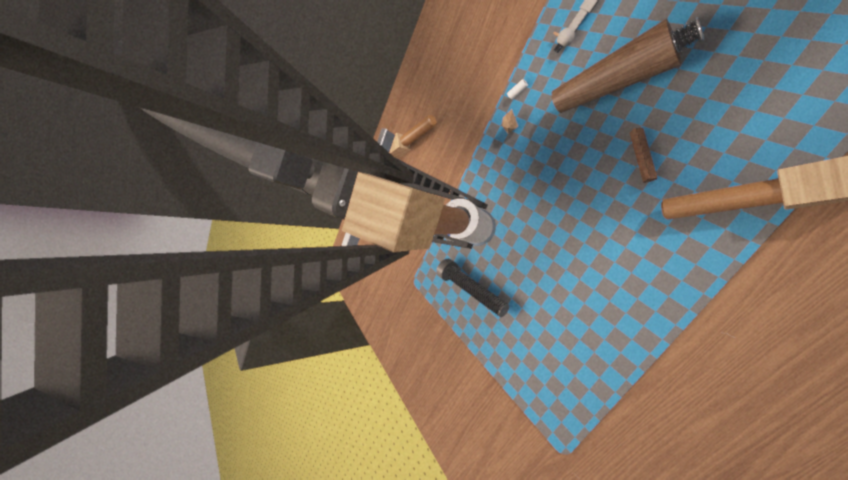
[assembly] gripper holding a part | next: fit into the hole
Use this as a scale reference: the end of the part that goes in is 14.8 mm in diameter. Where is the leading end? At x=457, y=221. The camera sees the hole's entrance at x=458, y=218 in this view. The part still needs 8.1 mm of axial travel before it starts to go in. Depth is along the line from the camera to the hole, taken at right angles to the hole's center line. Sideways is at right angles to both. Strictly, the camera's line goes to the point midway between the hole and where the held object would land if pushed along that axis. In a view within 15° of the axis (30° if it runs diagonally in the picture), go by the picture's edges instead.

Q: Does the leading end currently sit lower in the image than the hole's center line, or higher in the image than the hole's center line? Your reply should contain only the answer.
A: Lower

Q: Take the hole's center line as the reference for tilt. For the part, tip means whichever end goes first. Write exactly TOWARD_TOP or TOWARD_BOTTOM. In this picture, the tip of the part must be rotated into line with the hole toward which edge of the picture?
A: TOWARD_BOTTOM

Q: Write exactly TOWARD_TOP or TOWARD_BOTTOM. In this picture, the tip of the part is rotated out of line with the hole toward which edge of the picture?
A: TOWARD_TOP

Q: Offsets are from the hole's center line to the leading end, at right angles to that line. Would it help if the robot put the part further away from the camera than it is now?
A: Yes

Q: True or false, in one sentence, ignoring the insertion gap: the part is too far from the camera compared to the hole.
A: False, it is not too far from the camera.

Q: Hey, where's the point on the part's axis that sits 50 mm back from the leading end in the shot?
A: x=422, y=216

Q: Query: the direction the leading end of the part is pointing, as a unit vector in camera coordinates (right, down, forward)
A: [0.39, -0.01, 0.92]

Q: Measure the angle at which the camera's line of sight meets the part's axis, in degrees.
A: 17.4°

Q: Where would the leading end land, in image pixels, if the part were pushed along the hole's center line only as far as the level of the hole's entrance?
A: x=461, y=223

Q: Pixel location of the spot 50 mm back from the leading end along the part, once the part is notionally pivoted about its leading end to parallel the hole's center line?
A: x=422, y=206

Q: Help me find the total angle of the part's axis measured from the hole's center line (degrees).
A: 5.3°
